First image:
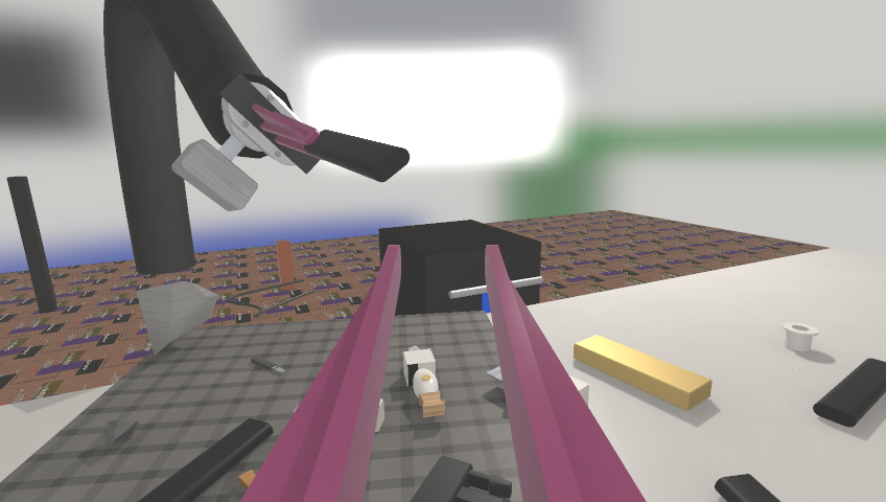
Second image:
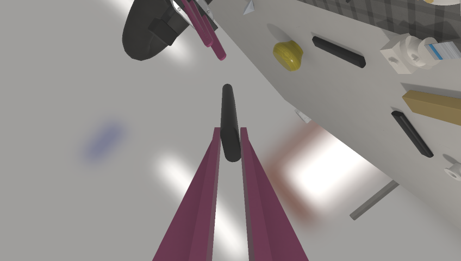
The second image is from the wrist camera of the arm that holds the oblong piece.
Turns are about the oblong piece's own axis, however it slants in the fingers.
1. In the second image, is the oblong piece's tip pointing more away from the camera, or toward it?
away

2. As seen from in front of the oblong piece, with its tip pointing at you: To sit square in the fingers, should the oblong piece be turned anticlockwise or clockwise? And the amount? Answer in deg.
anticlockwise, 10.9°

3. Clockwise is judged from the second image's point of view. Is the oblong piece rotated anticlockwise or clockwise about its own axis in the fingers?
anticlockwise

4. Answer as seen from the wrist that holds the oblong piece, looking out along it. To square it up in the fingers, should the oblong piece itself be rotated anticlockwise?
no

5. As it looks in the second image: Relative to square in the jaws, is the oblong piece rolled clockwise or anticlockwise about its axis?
anticlockwise
